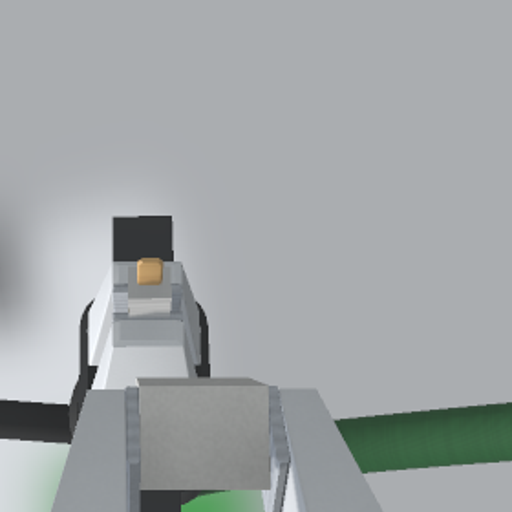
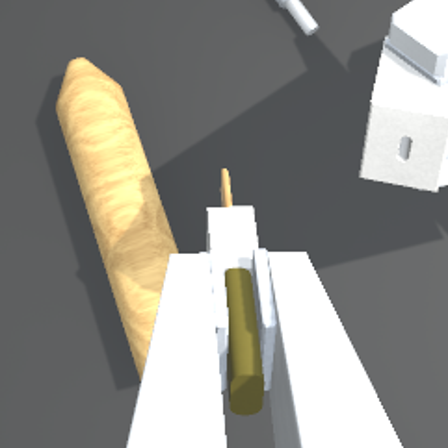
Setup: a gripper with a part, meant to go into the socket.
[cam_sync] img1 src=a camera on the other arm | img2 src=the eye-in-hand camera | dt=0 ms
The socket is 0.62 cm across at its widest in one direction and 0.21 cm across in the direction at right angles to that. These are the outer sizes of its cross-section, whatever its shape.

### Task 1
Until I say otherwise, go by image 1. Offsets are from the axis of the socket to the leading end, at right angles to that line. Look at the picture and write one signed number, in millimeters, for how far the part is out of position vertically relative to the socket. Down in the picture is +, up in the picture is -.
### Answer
-30 mm
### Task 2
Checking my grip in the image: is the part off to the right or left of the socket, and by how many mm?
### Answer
Left, 6 mm
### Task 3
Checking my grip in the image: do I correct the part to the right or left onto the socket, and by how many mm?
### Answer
Right, 6 mm
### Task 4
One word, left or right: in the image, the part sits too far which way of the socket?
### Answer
left
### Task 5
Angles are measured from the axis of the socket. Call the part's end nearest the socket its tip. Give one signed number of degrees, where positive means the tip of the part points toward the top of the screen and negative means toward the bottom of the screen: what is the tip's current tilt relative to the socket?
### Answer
18
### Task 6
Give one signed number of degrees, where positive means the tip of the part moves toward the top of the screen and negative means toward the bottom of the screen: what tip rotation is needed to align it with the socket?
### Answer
-18
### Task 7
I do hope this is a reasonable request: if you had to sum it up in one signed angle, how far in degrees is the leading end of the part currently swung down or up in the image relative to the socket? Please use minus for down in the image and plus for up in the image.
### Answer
+18°
